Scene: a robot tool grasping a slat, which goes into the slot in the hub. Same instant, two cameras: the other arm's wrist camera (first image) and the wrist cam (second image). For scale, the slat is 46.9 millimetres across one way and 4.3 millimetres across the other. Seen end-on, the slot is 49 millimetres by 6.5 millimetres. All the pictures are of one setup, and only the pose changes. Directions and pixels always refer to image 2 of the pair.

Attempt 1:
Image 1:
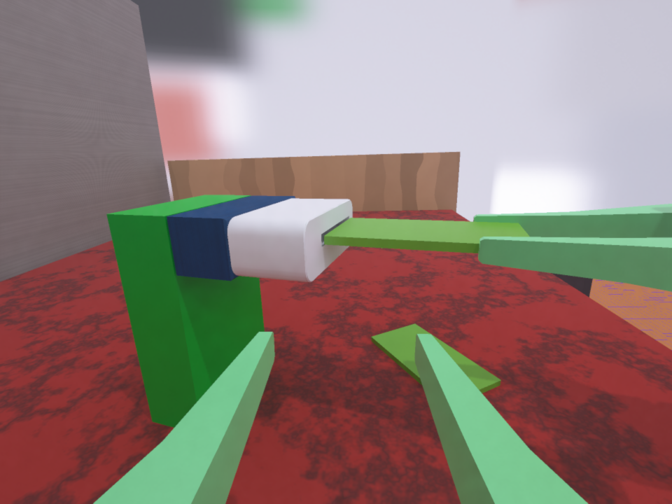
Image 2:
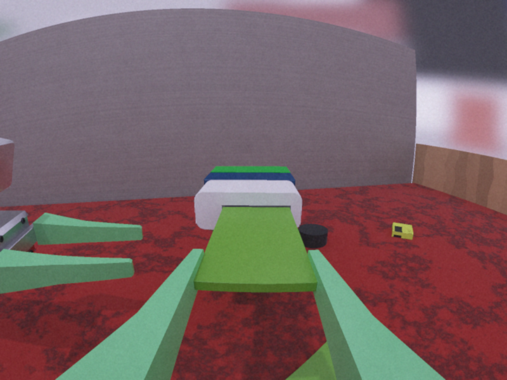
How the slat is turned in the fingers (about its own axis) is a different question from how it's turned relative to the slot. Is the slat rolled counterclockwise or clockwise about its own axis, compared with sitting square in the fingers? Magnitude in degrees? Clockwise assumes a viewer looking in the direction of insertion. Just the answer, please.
0.0 degrees
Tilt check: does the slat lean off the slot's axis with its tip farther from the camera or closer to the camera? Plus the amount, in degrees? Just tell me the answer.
0.0 degrees
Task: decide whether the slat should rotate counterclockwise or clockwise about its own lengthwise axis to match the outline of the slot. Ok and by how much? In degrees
0.0 degrees
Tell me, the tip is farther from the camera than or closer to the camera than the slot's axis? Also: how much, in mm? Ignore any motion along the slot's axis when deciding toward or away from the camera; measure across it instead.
0.0 mm

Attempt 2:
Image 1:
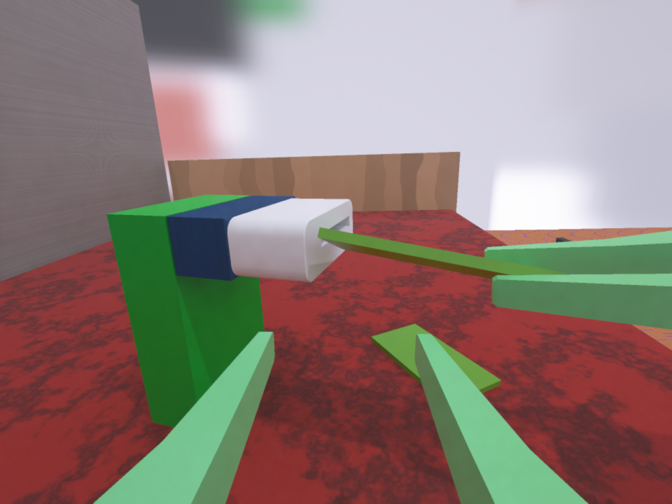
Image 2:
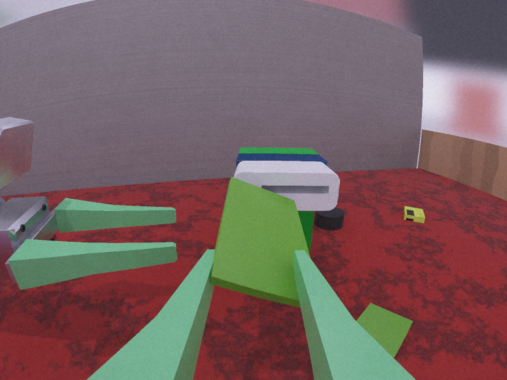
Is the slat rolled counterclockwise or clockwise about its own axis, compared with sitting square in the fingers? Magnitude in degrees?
22.4 degrees clockwise
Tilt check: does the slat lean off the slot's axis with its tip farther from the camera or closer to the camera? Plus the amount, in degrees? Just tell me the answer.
7.8 degrees closer
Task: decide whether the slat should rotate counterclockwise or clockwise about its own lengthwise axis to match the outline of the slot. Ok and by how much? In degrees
22.3 degrees counterclockwise
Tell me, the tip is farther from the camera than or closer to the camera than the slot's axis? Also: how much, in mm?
7.4 mm closer
